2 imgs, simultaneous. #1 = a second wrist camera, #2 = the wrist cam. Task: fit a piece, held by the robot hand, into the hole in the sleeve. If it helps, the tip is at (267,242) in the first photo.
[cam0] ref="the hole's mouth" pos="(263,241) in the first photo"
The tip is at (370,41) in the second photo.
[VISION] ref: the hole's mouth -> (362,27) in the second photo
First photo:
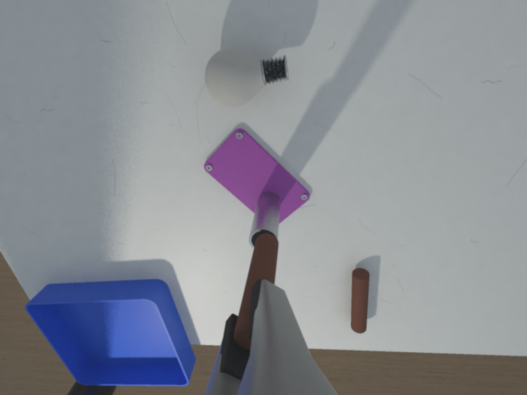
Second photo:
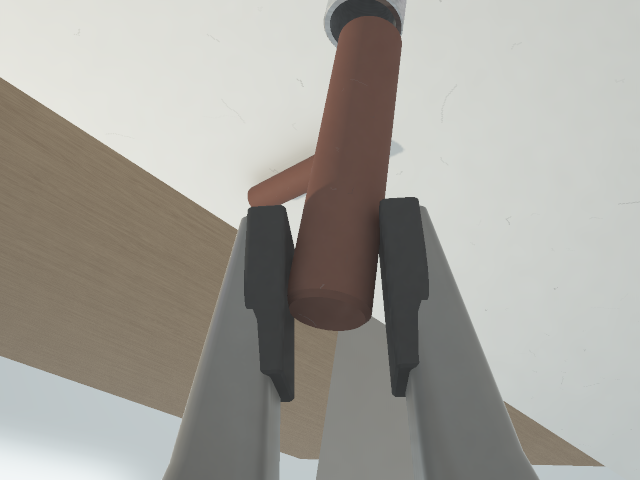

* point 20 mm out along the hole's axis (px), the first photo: (260,258)
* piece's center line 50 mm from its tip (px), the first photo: (258,294)
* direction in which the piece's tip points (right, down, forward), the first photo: [0.11, -0.43, 0.89]
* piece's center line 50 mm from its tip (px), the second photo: (346,191)
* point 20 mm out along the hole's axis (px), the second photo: (353,81)
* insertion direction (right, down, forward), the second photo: [0.16, -0.85, 0.50]
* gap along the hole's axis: 2.5 mm
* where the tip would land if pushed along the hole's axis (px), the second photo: (371,34)
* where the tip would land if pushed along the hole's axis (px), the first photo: (267,240)
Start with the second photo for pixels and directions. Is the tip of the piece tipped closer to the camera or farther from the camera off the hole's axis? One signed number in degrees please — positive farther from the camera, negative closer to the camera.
+2
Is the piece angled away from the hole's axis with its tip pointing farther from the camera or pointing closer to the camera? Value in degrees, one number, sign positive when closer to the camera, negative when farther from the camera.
-2
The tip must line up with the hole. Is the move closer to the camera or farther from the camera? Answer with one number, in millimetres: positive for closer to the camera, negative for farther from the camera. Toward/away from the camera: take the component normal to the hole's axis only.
+1.9
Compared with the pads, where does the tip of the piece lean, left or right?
right
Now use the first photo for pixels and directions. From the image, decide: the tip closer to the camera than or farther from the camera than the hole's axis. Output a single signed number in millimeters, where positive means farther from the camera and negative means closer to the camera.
-1.0
